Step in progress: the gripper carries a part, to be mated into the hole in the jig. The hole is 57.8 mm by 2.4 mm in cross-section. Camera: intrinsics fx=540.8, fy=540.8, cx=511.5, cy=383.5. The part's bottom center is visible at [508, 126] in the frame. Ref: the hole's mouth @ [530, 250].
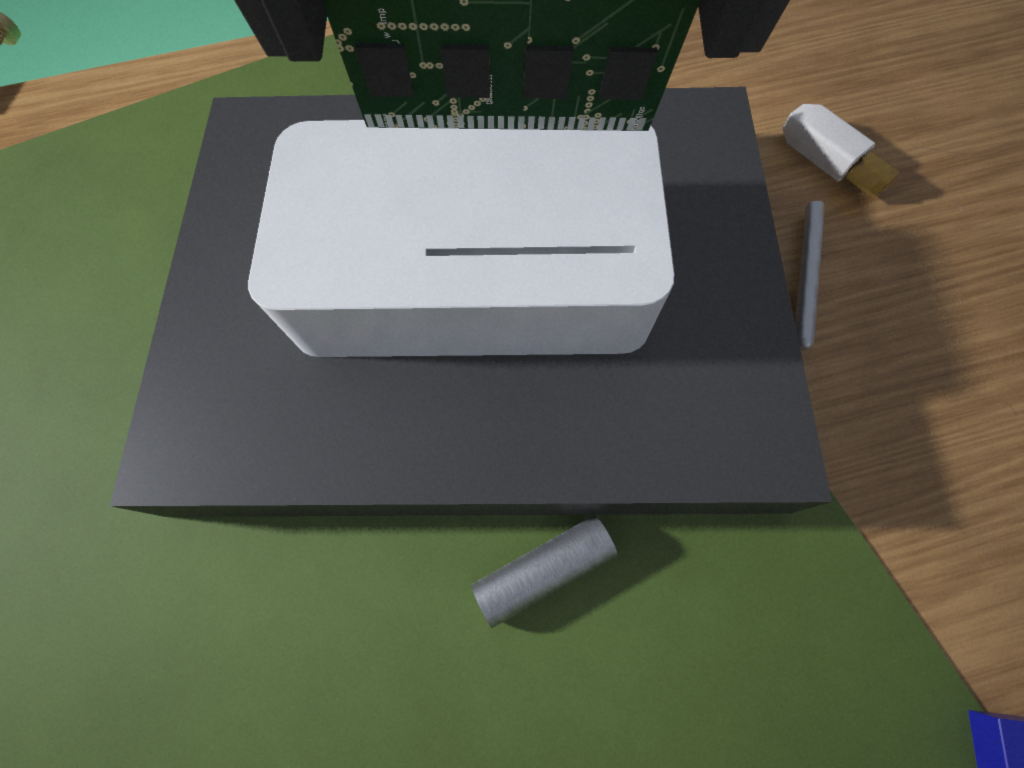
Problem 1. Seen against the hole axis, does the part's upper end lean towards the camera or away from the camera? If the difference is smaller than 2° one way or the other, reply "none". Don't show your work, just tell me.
Towards

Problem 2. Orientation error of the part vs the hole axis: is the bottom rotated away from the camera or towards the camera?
Away

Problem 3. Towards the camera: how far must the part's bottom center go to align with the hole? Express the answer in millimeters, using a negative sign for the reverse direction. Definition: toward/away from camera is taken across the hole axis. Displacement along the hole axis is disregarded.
1.0

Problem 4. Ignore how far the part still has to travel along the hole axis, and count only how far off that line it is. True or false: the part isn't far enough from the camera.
False

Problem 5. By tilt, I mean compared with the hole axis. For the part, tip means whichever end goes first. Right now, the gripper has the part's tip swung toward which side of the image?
Left

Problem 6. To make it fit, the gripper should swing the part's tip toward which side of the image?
Right

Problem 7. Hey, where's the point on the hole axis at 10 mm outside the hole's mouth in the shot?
[530, 228]

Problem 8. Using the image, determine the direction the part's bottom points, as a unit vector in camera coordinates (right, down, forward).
[-0.02, 0.21, 0.98]
